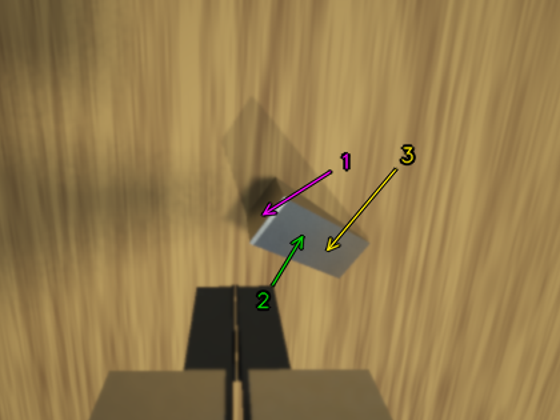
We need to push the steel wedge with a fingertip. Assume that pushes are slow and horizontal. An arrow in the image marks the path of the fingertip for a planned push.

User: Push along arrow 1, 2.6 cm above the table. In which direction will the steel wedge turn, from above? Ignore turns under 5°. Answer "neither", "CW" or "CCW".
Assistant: CCW
